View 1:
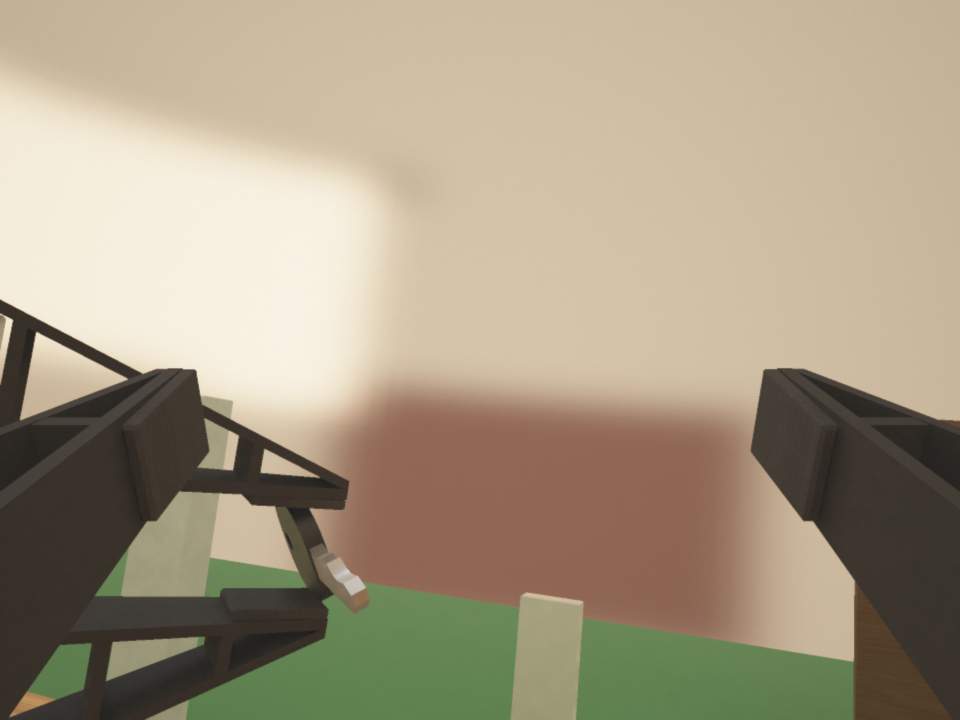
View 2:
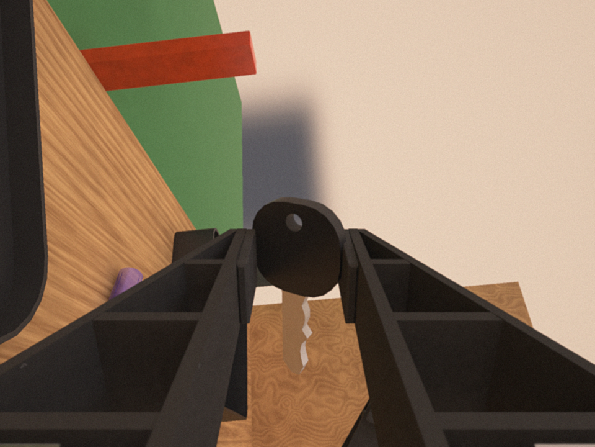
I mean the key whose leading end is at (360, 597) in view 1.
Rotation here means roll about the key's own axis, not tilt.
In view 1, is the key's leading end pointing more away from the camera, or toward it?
Toward

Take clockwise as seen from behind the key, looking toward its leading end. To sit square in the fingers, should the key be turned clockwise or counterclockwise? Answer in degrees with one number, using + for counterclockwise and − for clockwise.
27.9
